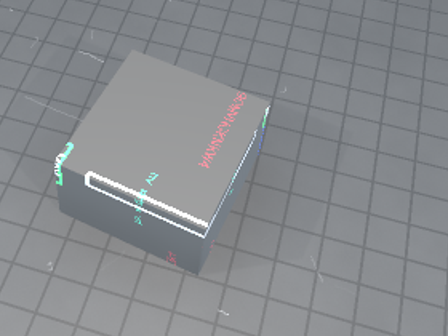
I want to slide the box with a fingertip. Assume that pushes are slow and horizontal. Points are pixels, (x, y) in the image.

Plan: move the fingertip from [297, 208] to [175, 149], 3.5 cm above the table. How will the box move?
It slides along with almost no turn.
